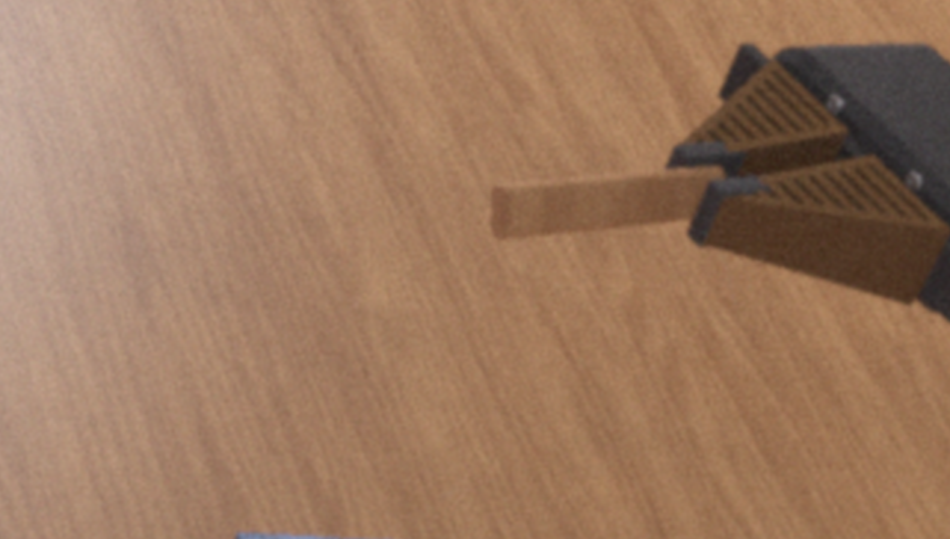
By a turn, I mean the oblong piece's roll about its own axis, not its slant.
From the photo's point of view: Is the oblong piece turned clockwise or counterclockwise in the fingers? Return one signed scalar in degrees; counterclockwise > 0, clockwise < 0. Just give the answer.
24
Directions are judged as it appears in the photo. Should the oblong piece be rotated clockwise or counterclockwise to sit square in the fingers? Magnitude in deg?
24 degrees clockwise
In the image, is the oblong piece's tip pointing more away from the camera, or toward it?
Toward
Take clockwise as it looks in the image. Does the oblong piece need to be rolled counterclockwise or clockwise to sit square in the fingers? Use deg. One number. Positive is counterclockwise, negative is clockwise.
-24
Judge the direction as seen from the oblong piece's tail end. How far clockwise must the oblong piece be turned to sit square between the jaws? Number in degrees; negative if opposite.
-24
